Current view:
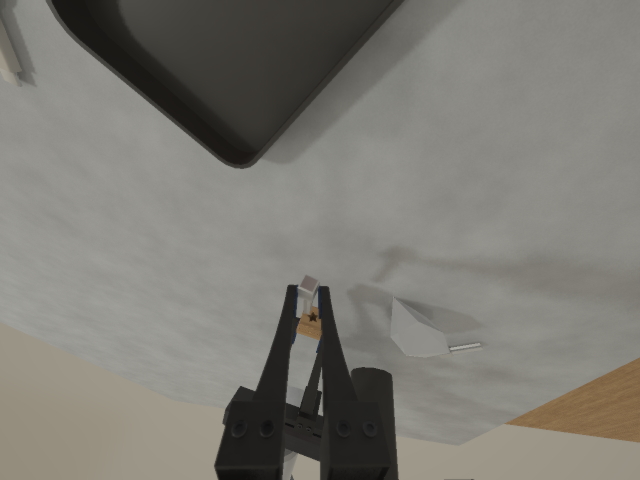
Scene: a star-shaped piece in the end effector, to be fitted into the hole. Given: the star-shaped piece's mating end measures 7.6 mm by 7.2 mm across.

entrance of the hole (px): [313, 317]
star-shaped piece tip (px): [306, 310]
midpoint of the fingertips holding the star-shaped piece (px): [308, 287]
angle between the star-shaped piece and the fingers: 62°
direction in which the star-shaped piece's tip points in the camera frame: [-0.08, 0.56, 0.83]
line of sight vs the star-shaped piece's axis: 18°
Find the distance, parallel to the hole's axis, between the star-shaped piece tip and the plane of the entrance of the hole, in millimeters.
Hard to tell from this far: roughly 8 to 29 mm. A closer look would help.
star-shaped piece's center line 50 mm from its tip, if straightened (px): [309, 282]
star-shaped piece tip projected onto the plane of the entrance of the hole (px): [306, 315]
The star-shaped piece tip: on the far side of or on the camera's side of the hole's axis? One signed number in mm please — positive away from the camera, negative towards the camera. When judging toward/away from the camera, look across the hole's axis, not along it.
1
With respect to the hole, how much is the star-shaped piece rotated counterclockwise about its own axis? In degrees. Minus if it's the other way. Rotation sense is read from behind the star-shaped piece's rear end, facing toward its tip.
-7
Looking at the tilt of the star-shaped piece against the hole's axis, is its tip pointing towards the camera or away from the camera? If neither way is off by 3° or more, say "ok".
ok
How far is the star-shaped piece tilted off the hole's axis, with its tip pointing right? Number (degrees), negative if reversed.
0
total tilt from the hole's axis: 1°
